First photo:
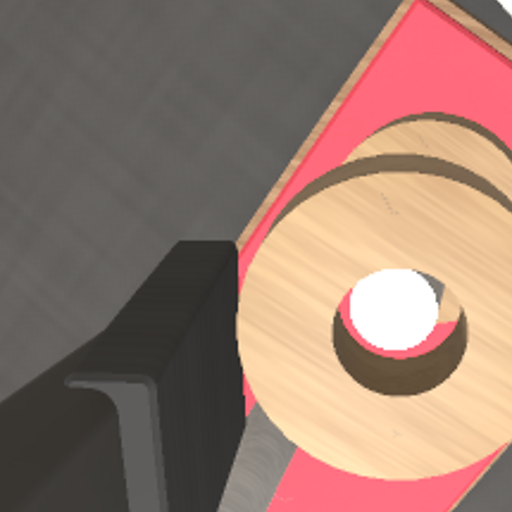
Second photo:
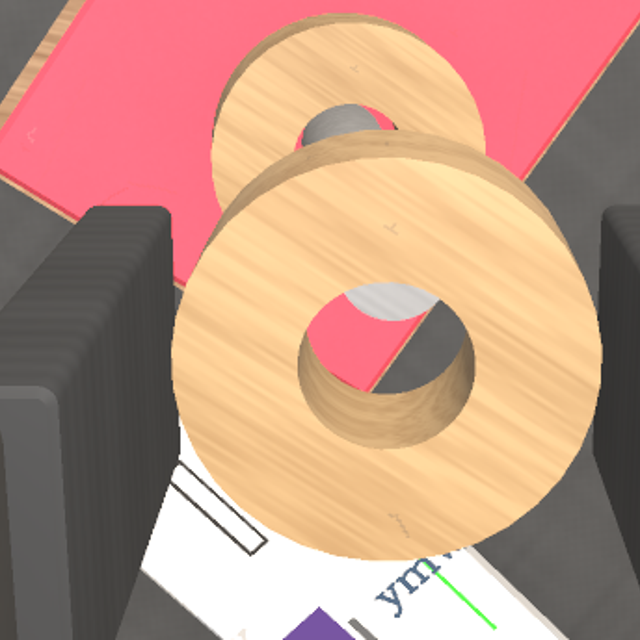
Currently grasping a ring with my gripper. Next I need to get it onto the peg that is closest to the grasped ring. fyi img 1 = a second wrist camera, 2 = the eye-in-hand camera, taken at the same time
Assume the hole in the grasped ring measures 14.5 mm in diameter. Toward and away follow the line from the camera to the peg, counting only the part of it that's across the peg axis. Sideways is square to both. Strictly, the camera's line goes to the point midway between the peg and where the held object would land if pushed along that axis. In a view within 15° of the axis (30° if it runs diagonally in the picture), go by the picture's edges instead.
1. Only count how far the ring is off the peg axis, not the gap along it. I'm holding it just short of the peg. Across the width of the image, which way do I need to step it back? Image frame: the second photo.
To the right.
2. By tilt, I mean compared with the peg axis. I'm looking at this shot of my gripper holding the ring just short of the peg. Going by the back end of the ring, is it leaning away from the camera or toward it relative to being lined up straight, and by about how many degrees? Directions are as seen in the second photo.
Toward the camera, 3°
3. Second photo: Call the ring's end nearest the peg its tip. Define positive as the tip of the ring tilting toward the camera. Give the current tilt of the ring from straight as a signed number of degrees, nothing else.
-3
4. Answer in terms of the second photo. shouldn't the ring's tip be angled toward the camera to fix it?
yes
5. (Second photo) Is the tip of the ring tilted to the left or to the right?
The tip is tilted to the right.
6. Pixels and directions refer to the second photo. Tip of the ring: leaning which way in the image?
Right
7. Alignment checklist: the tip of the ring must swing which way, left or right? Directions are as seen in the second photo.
left
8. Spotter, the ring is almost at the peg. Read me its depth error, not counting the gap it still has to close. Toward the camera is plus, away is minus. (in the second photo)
-2 mm
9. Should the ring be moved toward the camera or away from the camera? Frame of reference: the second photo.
toward the camera
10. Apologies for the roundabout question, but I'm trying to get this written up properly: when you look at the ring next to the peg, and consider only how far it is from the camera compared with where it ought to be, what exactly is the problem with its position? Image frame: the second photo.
It's too far from the camera
